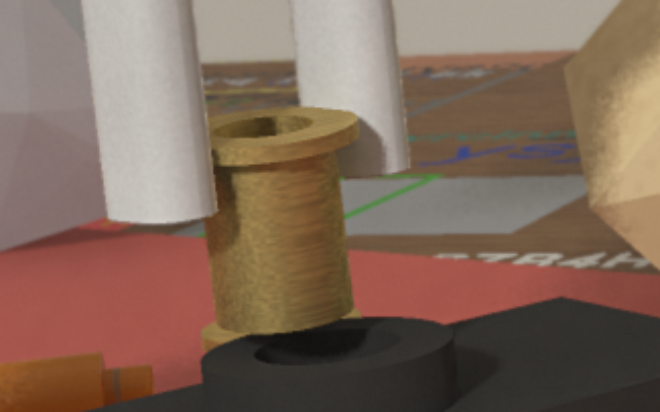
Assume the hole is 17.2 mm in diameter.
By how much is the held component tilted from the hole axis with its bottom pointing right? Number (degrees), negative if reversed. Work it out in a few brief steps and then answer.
Bottom at (285, 313)
20 mm back along its center line: (266, 150)
If it were straight, that would be at (266, 148)
The difference has a component of 0.7 px left
At about 8.65 px/mm, that's 0.7 / 8.65 = 0.1 mm
Its upper end leans asin(0.1 / 20) = 0° that way
Answer: 0

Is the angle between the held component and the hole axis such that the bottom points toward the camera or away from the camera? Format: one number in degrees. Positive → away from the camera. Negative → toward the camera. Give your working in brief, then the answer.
If it were straight, the held component would be seen about 78° from end-on
It's seen about 75° from end-on
Its upper end leans 78 - 75 = 3° toward the camera, so its bottom points away from the camera
Answer: 3

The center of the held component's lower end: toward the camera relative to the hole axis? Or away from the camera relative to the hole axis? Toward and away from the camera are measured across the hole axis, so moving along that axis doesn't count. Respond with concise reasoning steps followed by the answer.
Bottom at (285, 313), hole at (327, 346)
Gap along the axis ≈ 3.4 mm
Pushed straight in, it lands at (288, 341)
Its miss has a component of 10.0 px away from the camera
Scale that way ≈ 1.85 px/mm
Offset = 10.0 / 1.85 = 5.4 mm
Answer: Away

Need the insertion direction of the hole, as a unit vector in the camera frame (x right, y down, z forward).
[0.08, 0.98, 0.18]
